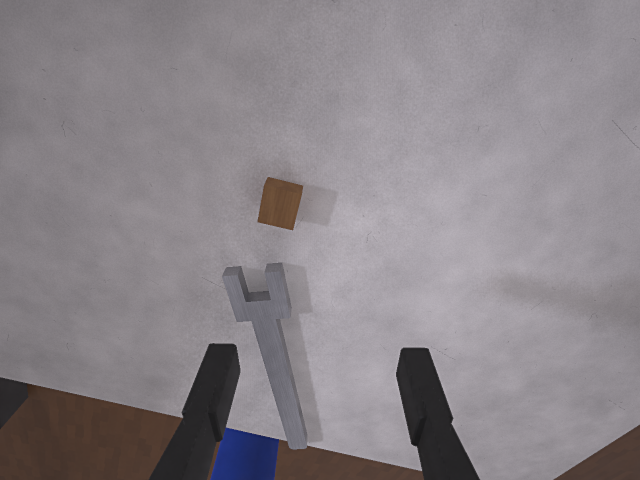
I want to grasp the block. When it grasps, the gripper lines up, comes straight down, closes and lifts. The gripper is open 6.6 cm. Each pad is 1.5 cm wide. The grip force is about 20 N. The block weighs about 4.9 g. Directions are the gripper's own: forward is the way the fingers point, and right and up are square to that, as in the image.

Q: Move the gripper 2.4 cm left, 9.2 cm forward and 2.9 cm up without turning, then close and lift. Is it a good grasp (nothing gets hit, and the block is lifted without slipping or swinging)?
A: Yes

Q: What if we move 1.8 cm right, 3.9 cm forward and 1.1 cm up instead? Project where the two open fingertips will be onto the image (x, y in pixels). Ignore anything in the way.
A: (289, 281) and (420, 283)

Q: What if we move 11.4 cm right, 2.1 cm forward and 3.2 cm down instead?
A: (473, 370) and (599, 372)

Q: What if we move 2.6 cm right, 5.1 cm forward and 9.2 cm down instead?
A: (307, 389) and (402, 391)

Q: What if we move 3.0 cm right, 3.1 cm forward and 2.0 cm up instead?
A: (313, 276) and (454, 279)

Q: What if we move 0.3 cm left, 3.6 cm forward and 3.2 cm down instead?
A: (254, 344) and (371, 346)

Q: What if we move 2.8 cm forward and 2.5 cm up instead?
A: (247, 270) and (392, 273)

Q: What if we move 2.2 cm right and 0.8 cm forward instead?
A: (293, 344) and (444, 347)

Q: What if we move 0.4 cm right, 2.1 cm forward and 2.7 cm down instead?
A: (262, 360) and (391, 363)
